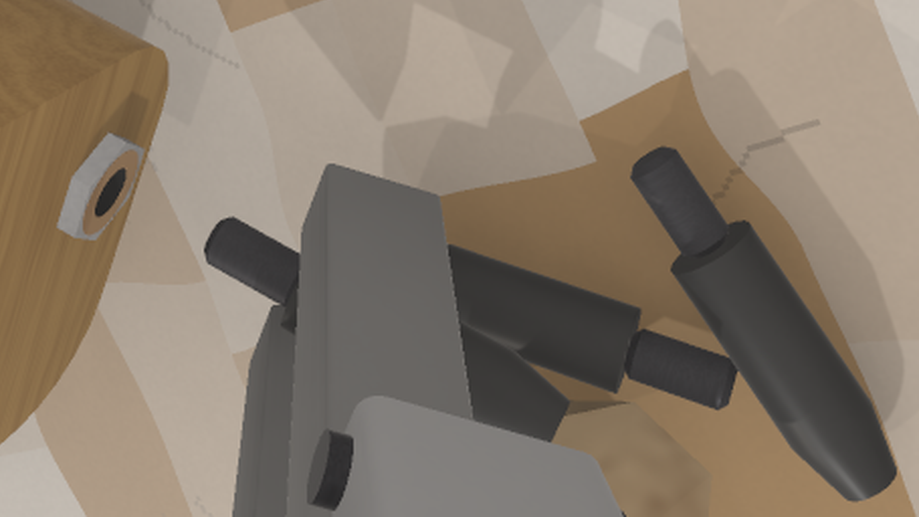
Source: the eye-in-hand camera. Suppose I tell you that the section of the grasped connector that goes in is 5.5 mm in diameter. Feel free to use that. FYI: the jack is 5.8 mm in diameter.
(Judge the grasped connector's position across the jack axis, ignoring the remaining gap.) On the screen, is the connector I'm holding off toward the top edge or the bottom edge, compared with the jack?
top
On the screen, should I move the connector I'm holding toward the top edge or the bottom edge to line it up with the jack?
bottom
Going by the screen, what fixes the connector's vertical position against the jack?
Bring it lower
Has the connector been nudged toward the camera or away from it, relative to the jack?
Away from it
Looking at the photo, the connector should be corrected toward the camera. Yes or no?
Yes
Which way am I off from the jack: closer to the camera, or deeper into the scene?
Deeper into the scene.
